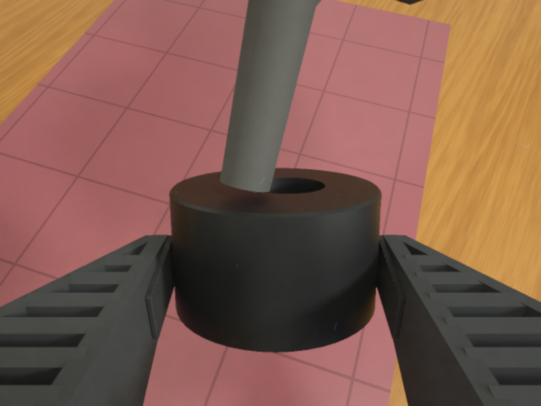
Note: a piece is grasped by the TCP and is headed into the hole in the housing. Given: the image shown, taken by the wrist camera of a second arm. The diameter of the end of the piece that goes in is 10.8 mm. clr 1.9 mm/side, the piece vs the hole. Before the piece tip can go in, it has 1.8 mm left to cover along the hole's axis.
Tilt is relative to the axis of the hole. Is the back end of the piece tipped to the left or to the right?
right
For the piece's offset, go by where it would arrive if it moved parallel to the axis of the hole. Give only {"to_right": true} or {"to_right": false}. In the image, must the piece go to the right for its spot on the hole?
{"to_right": true}
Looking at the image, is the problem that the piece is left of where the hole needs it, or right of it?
It's left of it.
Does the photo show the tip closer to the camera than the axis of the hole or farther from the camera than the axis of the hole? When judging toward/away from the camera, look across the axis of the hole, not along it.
Closer
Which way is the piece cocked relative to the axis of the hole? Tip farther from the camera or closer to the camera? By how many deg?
Closer, 3°
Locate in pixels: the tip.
[244, 185]
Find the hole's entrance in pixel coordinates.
[287, 184]
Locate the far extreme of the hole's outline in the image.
[285, 177]
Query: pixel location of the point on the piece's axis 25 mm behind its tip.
[275, 35]
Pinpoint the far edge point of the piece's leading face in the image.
[245, 181]
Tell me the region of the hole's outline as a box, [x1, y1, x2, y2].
[249, 177, 325, 193]
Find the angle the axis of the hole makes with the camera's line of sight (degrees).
78°
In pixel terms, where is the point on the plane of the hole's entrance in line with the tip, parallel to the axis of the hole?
[245, 195]
